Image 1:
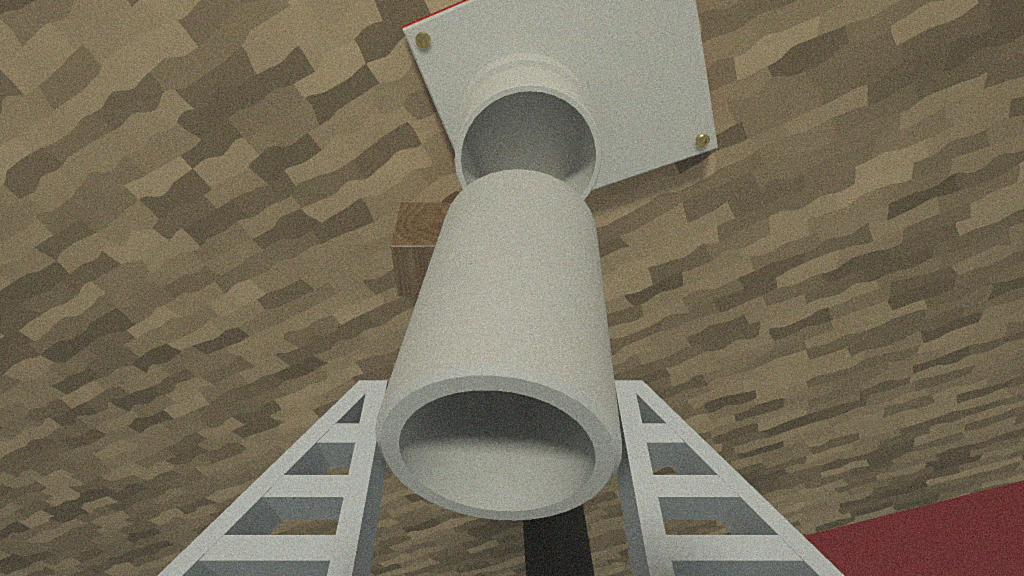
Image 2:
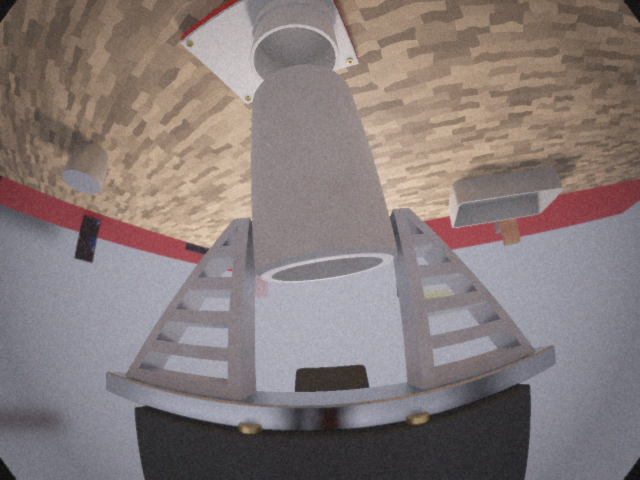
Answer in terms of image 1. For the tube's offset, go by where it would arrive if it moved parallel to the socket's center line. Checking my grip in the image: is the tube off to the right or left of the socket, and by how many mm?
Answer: Left, 4.6 mm

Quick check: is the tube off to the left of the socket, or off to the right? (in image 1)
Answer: It's off to the left.

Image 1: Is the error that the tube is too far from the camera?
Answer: Yes

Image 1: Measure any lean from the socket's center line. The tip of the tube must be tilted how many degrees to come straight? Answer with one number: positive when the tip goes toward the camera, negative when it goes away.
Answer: -3°

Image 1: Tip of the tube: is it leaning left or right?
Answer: Right.
